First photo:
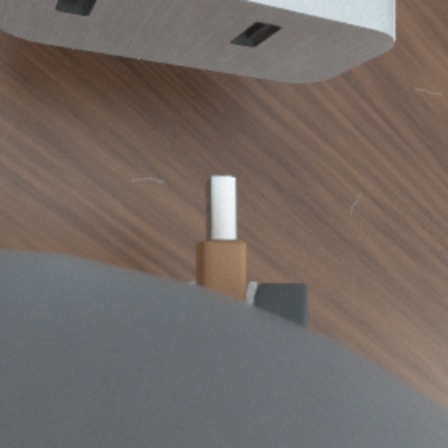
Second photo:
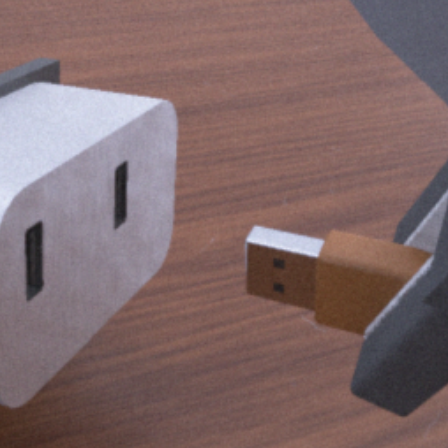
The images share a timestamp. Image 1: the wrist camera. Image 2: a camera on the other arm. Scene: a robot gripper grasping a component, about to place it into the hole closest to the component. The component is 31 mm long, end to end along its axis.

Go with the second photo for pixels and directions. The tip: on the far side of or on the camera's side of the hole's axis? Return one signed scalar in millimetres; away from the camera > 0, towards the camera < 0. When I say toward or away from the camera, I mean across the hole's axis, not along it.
-3.1

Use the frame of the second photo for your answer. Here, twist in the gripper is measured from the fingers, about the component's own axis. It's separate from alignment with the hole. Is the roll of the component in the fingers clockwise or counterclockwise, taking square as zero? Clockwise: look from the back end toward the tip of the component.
Clockwise

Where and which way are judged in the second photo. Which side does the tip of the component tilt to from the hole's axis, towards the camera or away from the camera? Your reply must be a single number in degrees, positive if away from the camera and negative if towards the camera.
0

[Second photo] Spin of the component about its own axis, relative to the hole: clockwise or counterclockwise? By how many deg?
Counterclockwise, 14°

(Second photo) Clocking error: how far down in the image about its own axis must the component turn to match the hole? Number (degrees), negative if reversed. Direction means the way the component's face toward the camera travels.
-14
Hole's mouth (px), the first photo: (255, 35)
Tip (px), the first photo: (219, 179)
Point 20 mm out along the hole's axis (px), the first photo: (255, 140)
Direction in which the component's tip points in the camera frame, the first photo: [0.00, -1.00, -0.03]
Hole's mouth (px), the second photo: (120, 195)
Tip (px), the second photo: (249, 260)
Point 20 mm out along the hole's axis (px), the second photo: (221, 216)
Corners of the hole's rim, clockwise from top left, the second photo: (115, 169), (126, 161), (125, 219), (114, 228)
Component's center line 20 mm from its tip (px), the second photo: (373, 288)
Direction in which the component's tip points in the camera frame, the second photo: [-0.84, -0.17, 0.52]
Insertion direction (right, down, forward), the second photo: [-0.84, -0.17, 0.52]
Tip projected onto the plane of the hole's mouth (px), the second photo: (107, 226)
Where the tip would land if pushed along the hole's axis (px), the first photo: (219, 37)
